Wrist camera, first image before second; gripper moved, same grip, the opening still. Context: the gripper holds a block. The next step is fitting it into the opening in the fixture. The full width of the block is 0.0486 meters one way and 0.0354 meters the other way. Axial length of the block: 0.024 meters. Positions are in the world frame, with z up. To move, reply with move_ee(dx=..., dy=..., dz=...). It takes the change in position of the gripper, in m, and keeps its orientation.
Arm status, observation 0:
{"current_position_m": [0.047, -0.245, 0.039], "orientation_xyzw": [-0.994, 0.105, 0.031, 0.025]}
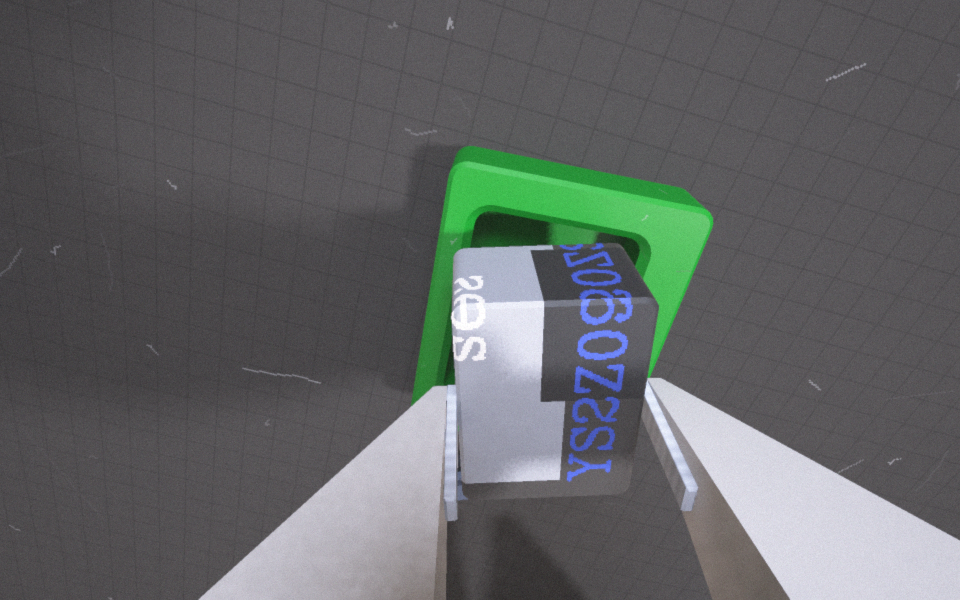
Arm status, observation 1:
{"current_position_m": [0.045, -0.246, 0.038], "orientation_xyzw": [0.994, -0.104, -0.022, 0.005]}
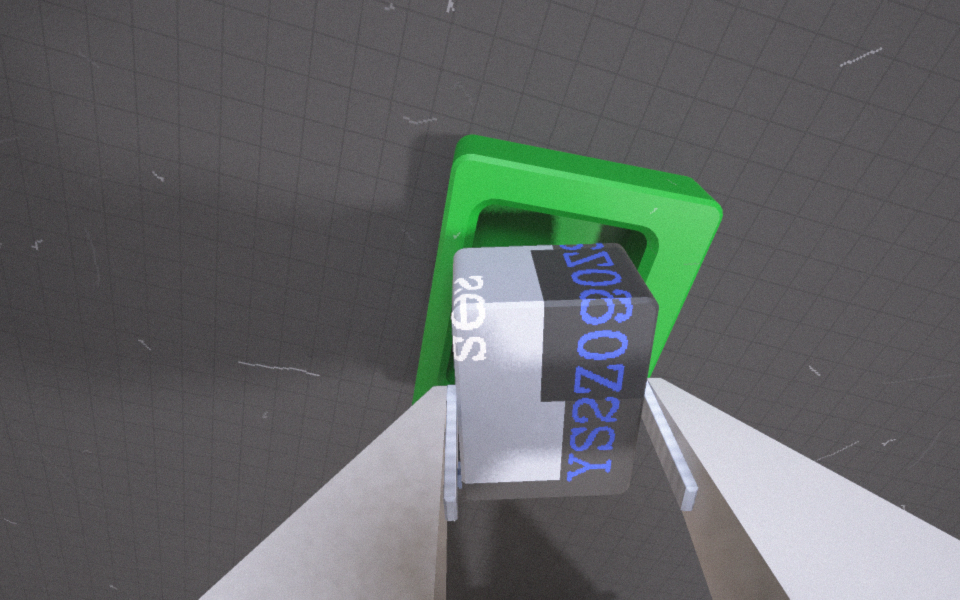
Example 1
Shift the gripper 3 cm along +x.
move_ee(dx=0.030, dy=0.000, dz=0.000)
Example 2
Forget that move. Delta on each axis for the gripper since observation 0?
[-0.002, -0.001, -0.001]
